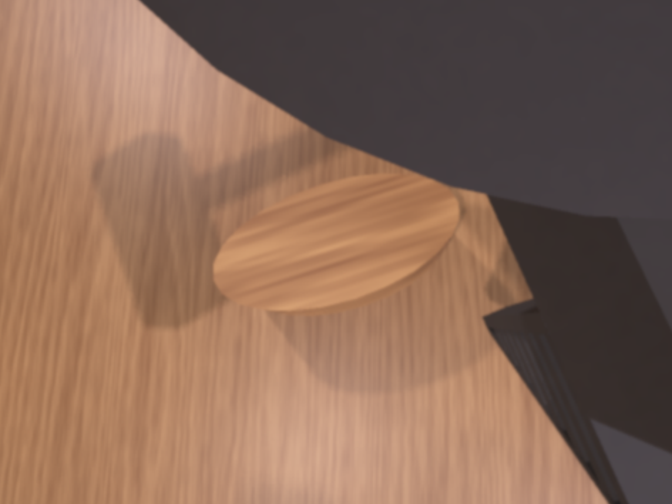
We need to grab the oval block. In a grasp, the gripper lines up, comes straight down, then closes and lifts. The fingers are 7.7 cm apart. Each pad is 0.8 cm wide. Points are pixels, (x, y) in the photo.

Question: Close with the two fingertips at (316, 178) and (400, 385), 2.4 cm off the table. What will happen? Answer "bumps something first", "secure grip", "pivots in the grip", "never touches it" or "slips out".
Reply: secure grip
